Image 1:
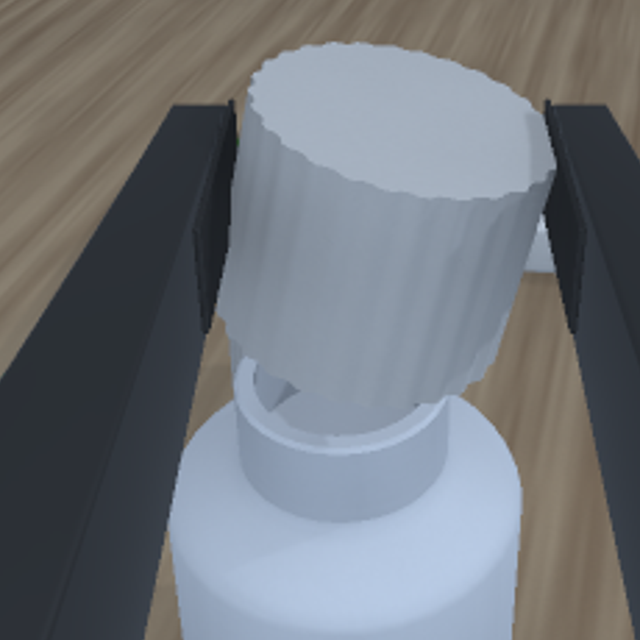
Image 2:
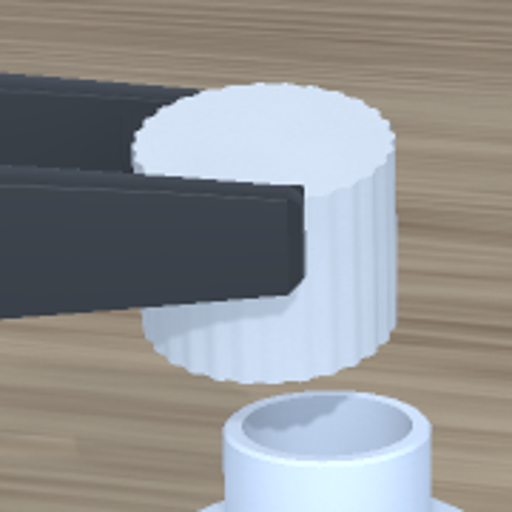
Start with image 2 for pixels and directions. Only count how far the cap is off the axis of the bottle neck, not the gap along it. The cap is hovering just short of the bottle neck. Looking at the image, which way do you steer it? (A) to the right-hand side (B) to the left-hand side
A
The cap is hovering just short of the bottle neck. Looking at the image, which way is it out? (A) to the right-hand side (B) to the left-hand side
B
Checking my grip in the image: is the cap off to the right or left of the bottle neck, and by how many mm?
Left, 7.6 mm
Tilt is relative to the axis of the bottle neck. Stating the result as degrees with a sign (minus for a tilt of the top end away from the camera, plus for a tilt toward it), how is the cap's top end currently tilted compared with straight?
+11.9°
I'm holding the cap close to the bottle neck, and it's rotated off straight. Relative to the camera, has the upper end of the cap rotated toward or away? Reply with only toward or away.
toward
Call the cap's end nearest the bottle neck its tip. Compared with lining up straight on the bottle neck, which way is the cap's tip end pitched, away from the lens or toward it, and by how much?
Away from the lens, 11.9°
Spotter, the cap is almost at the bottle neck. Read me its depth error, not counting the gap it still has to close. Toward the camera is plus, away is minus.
+2.1 mm
